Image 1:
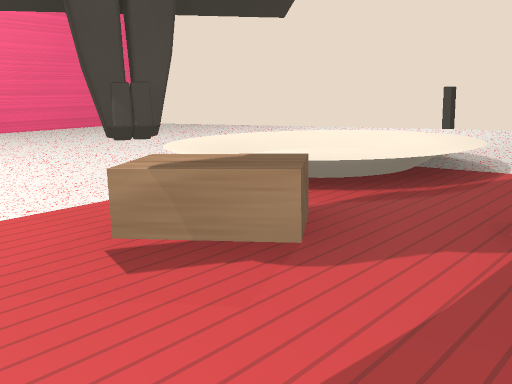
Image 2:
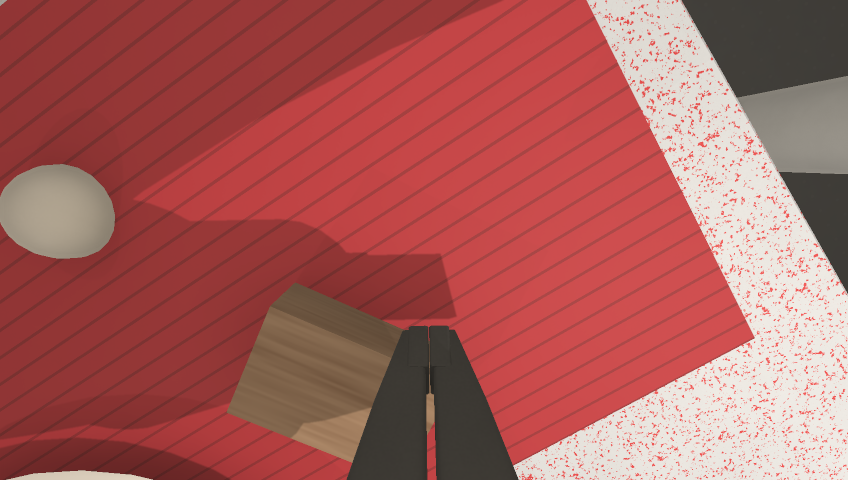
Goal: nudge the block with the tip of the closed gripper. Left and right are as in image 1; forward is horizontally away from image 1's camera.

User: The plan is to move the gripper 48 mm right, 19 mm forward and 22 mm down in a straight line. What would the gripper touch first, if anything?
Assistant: The block
